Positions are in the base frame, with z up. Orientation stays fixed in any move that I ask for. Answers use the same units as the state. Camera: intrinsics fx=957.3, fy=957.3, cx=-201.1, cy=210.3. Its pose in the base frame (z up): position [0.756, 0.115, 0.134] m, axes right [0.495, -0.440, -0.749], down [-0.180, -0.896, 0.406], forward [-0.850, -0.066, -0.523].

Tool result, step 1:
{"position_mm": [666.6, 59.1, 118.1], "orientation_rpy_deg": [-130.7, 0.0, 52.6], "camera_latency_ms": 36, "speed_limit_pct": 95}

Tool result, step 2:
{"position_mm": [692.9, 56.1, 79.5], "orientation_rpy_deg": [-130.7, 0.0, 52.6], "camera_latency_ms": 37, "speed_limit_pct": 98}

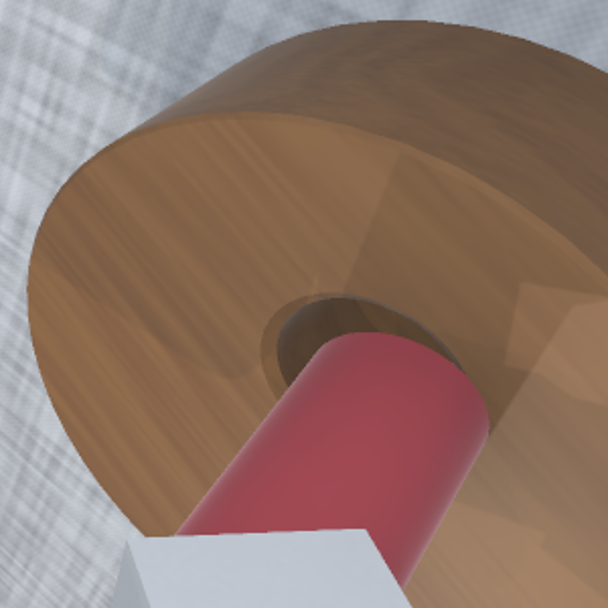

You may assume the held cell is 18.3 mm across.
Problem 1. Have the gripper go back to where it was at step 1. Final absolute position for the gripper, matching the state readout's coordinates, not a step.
[666.6, 59.1, 118.1]
